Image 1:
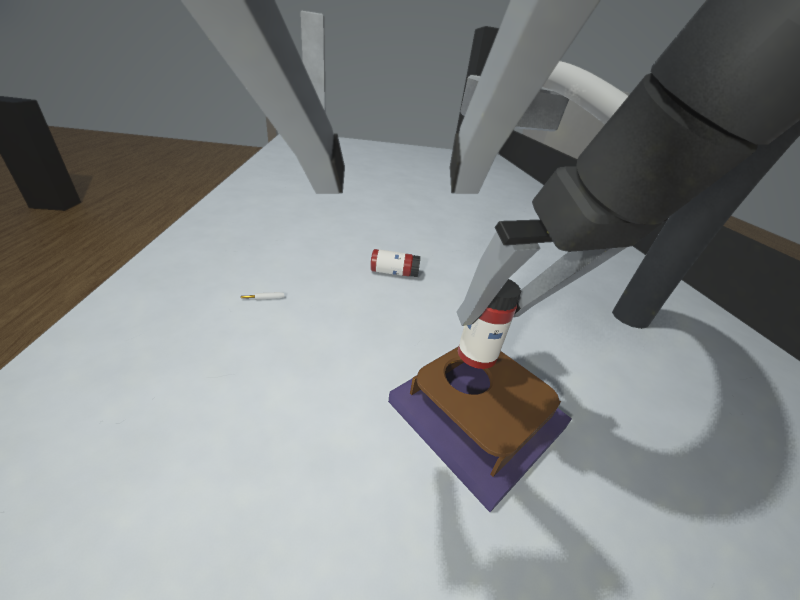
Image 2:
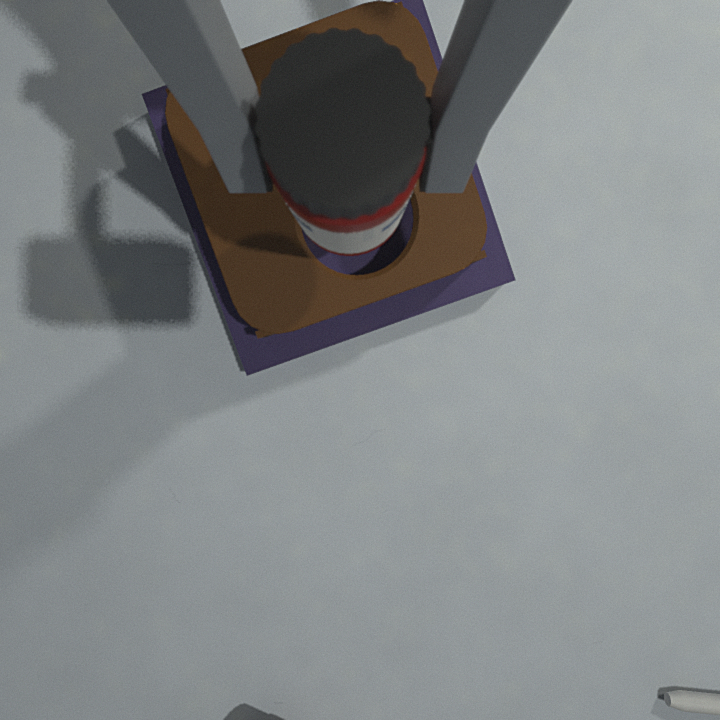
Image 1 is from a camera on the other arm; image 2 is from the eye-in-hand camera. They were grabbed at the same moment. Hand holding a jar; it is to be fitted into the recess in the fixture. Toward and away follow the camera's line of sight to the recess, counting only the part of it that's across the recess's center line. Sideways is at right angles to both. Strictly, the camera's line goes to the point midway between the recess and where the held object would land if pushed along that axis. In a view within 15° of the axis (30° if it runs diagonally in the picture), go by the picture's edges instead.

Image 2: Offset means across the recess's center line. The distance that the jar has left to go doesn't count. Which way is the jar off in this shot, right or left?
It's off to the left.
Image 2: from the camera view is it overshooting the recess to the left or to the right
to the left
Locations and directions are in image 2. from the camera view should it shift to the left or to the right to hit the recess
to the right
